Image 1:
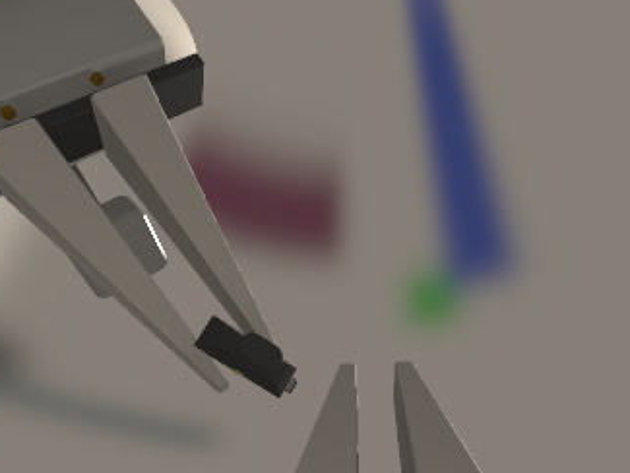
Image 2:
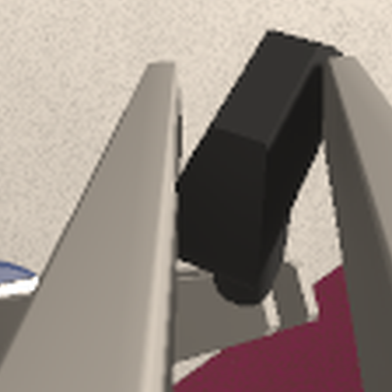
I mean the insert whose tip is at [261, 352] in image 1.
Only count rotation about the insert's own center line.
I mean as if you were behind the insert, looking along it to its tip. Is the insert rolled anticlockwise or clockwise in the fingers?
Clockwise
